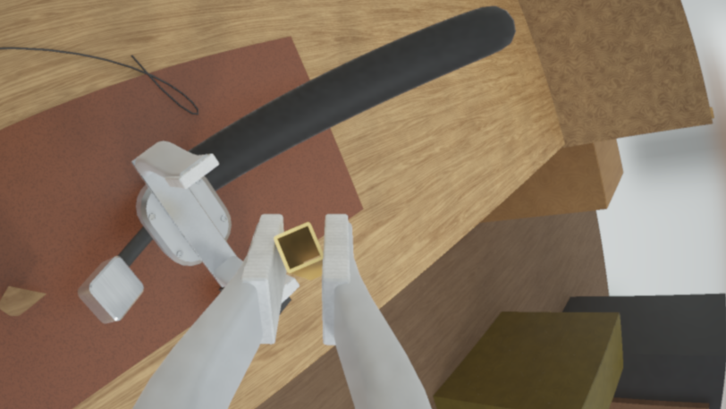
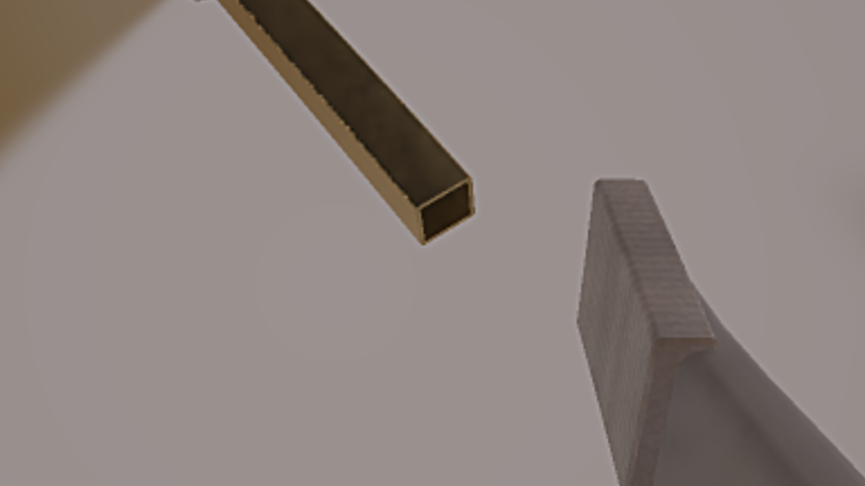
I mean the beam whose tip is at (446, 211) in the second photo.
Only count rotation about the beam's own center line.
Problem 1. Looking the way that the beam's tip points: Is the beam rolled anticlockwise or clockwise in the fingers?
anticlockwise

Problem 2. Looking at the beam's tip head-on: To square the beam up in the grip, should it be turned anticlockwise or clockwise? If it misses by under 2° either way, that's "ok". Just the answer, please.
anticlockwise

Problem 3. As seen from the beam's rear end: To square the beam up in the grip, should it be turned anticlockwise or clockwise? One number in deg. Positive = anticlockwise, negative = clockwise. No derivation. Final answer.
-23.2

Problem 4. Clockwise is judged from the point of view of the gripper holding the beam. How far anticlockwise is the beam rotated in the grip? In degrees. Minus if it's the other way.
23.2
